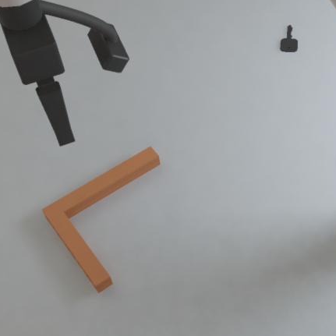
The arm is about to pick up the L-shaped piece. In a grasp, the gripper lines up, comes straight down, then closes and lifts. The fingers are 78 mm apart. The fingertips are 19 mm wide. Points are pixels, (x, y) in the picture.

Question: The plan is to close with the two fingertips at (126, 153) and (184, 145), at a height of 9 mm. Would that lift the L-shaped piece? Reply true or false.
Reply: false
